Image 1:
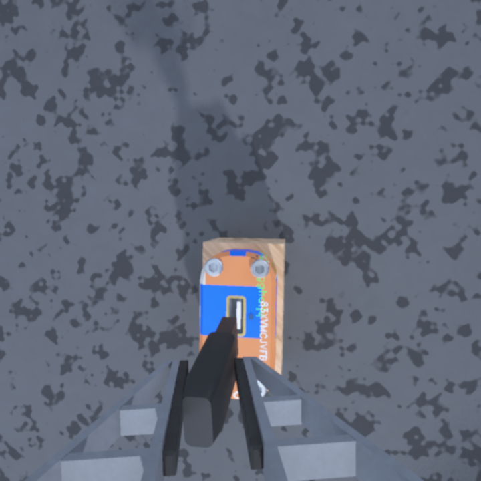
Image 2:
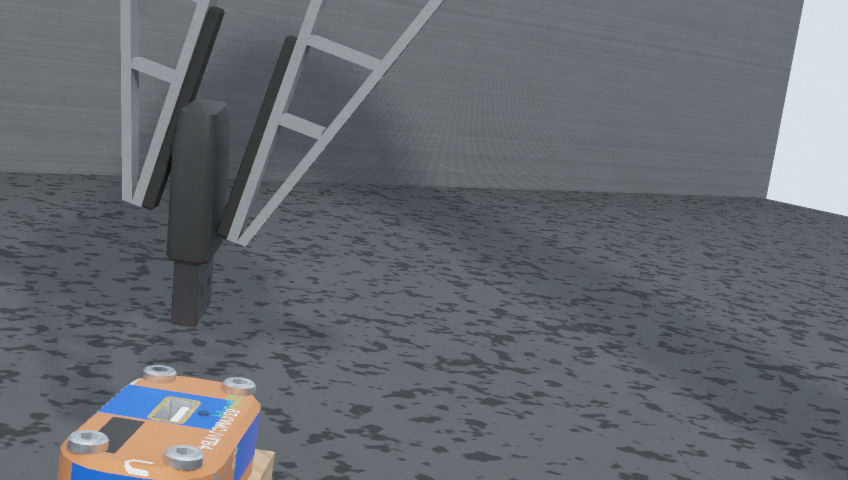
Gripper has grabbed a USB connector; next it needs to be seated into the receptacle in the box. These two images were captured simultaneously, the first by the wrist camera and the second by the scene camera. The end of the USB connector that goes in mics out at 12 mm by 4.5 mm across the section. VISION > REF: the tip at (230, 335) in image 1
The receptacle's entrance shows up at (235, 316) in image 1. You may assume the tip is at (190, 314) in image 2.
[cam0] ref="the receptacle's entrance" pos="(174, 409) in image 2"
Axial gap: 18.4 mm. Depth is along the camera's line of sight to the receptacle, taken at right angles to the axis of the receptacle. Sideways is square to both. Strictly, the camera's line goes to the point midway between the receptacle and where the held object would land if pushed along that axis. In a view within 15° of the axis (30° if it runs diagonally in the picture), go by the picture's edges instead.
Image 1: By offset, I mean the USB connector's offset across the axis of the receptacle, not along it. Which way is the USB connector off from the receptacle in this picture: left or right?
right

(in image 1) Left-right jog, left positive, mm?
1.4 mm

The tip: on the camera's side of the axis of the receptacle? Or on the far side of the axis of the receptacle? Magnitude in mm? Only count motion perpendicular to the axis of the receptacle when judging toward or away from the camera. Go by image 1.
0.3 mm to the far side

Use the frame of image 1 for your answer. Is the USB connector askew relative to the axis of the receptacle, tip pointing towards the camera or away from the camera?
Towards

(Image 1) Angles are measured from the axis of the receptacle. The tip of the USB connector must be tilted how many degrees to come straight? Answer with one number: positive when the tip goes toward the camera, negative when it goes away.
-8°
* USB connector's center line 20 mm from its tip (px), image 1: (216, 372)
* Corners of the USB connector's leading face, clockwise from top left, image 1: (222, 316), (237, 316), (238, 354), (223, 353)
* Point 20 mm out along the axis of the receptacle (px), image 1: (225, 333)
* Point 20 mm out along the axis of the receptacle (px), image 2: (187, 303)
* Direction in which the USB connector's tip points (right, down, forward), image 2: [-0.12, 0.94, 0.31]
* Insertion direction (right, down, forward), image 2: [-0.14, 0.98, 0.16]
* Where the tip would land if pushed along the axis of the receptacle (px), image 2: (179, 412)
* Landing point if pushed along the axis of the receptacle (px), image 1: (239, 318)
